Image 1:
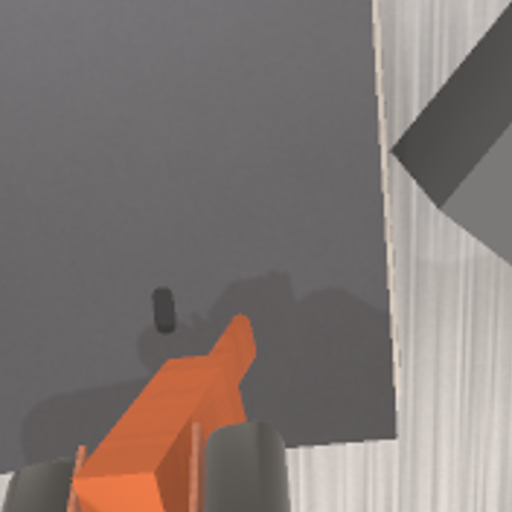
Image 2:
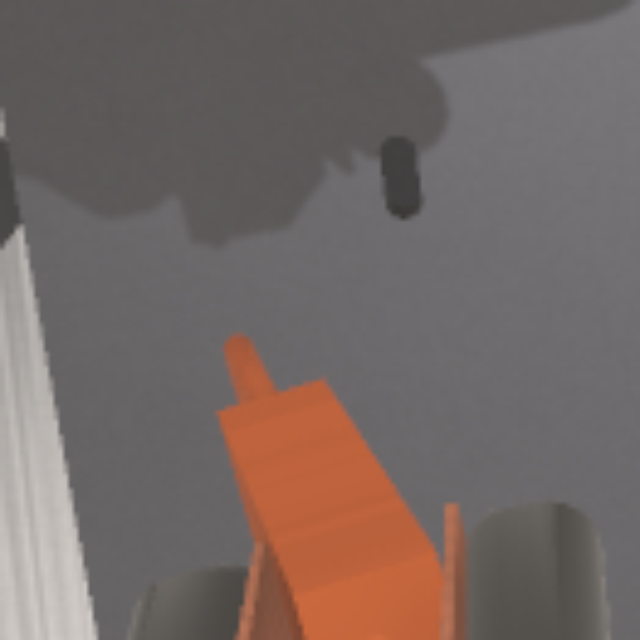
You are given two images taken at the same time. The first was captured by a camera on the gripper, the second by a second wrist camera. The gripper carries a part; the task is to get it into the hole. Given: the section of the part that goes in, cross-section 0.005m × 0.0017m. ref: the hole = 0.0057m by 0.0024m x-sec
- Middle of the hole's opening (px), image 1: (164, 310)
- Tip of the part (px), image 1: (245, 335)
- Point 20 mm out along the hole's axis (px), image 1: (158, 379)
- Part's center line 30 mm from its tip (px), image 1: (160, 469)
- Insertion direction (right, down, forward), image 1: [0.01, -0.42, 0.91]
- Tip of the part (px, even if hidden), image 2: (243, 370)
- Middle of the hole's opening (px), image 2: (400, 177)
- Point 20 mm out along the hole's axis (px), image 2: (390, 281)
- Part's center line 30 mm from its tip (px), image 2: (344, 571)
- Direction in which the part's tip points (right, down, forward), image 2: [-0.24, -0.39, 0.89]
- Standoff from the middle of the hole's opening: 21 mm
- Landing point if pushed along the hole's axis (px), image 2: (269, 253)
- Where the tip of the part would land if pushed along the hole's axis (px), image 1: (242, 267)
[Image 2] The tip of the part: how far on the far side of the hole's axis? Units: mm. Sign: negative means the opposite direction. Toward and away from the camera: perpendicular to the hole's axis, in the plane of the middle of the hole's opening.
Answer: +7
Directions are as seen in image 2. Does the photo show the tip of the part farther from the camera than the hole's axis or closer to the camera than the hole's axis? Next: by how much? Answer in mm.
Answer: Farther, 7 mm
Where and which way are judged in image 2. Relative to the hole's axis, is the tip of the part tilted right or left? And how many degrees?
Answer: Left, 13.9°
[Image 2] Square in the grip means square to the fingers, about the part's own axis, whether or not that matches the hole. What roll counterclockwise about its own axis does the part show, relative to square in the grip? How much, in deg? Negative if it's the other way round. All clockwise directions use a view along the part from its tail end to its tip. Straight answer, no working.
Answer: -0.2
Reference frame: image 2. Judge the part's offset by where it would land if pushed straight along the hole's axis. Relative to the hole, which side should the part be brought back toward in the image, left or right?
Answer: Right
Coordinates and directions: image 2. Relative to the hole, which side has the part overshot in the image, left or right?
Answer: Left
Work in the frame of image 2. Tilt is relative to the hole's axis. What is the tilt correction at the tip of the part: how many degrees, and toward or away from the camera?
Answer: 4.1° toward the camera
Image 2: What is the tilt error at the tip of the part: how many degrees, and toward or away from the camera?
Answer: 4.1° away from the camera
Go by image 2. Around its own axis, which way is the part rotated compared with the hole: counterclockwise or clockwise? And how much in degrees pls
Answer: Counterclockwise, 6.8°
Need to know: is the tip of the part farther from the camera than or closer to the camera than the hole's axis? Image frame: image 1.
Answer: Closer
